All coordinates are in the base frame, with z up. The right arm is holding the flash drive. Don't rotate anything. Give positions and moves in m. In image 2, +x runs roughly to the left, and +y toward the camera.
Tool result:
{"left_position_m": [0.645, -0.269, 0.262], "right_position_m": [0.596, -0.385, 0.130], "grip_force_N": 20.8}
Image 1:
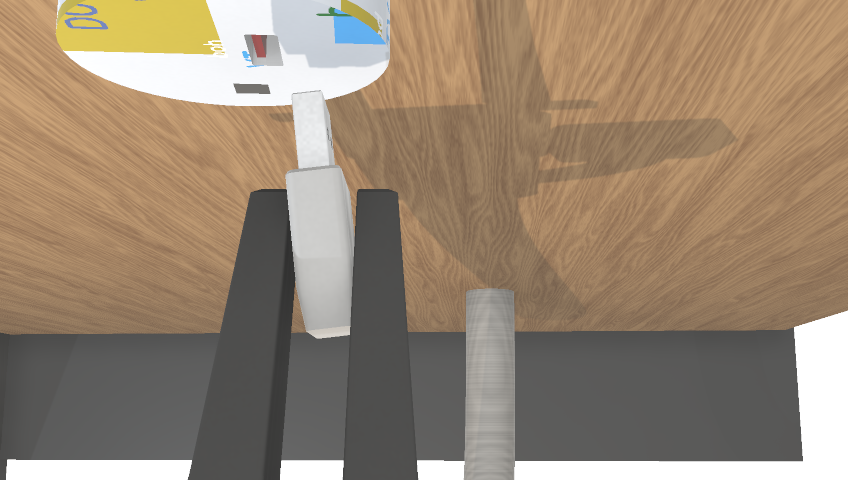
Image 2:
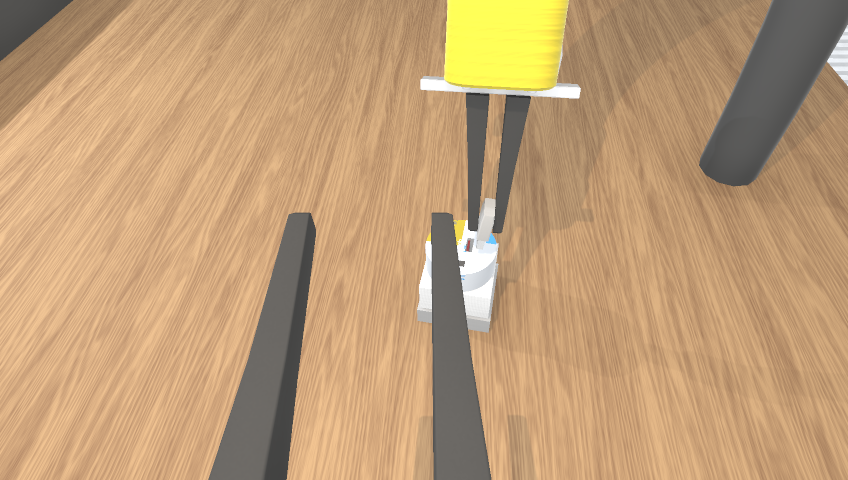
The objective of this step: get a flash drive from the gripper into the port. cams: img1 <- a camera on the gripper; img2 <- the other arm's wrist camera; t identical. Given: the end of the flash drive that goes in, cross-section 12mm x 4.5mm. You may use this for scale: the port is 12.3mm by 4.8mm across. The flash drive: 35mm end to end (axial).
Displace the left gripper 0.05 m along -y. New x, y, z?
[0.645, -0.319, 0.262]
